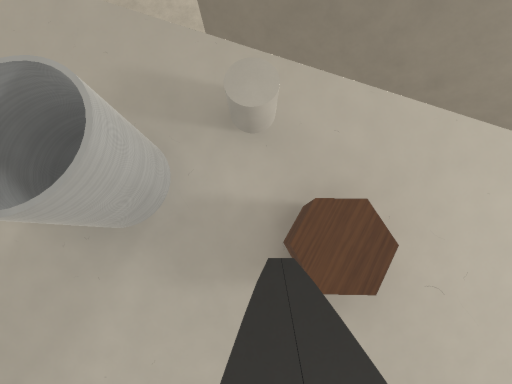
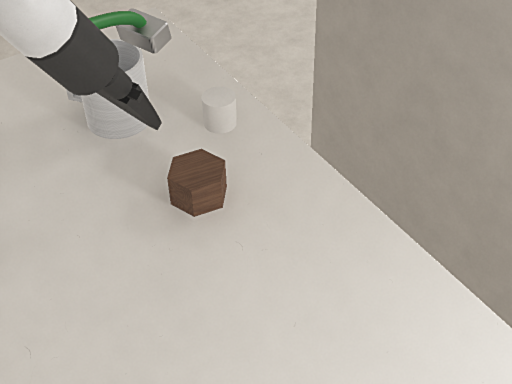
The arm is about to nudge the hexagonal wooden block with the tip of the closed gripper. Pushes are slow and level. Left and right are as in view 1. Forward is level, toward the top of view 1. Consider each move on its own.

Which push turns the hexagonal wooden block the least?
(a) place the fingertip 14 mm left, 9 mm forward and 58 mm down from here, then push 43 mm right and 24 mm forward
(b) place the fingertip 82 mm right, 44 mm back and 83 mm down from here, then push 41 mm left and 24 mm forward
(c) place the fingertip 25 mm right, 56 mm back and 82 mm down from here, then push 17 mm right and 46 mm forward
(c)
